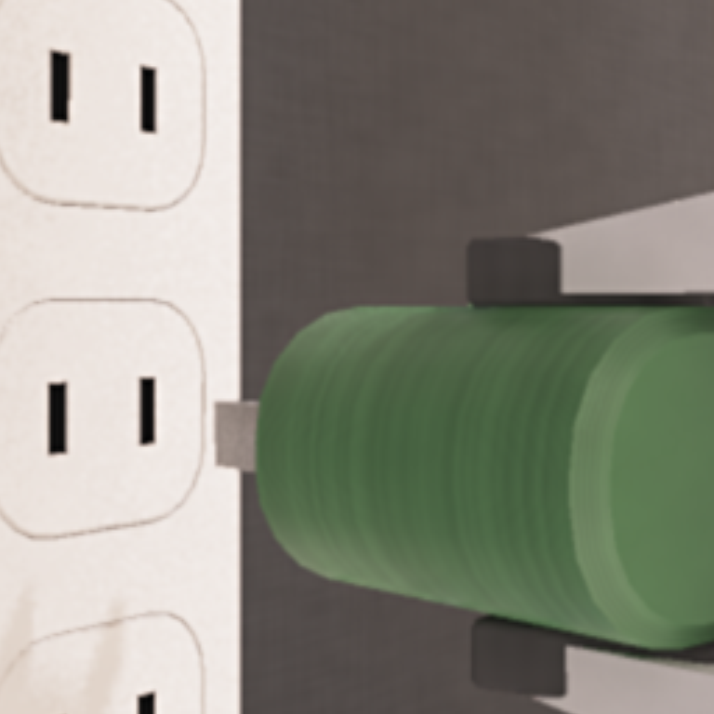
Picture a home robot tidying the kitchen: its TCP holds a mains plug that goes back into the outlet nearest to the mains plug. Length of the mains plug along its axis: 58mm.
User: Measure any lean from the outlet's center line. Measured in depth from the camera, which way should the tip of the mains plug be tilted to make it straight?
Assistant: Toward the camera
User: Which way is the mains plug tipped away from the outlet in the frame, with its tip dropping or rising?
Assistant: rising
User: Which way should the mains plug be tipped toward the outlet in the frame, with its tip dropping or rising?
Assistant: dropping
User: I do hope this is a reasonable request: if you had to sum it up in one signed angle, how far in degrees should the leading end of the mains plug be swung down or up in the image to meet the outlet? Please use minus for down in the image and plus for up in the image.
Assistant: -2°
